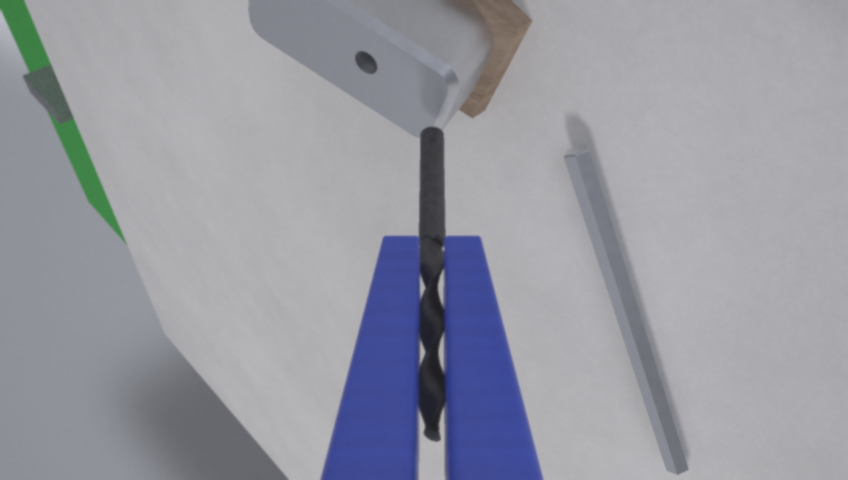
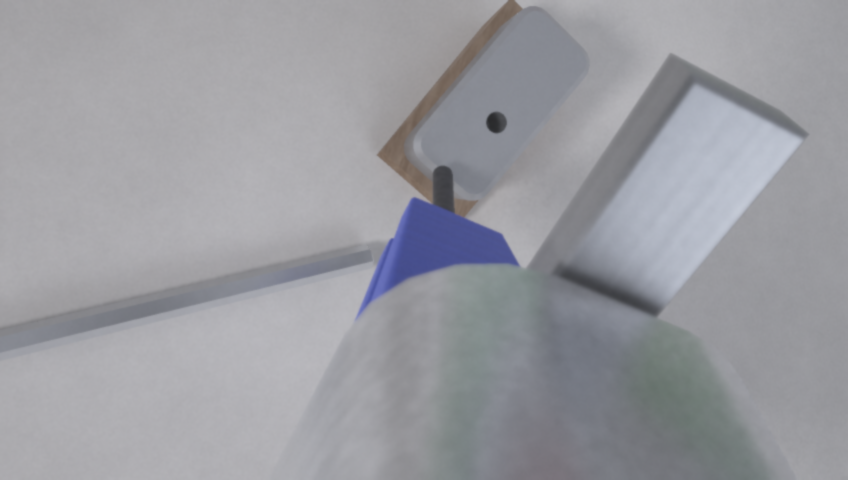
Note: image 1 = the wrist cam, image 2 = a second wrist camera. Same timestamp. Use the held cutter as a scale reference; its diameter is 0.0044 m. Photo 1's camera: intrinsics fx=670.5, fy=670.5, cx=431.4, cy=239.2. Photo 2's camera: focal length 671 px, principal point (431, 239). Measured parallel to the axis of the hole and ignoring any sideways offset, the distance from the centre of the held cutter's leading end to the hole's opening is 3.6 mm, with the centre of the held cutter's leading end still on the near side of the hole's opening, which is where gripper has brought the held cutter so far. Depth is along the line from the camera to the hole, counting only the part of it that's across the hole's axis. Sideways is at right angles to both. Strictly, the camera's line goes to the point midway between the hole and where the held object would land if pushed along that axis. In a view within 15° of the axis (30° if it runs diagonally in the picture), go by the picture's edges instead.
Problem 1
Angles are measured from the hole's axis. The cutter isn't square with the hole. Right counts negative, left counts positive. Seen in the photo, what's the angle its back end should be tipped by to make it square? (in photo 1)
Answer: 23°
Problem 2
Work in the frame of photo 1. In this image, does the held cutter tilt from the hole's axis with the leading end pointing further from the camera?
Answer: Yes
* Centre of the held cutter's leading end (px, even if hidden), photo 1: (432, 133)
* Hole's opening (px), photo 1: (366, 62)
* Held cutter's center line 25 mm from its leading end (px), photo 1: (432, 242)
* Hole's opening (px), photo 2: (496, 122)
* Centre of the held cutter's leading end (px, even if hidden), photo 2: (442, 173)
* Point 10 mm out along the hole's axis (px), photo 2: (510, 118)
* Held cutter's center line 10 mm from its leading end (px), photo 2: (443, 195)
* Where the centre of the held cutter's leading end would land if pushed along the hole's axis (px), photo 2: (439, 173)
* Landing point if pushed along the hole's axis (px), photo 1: (441, 121)
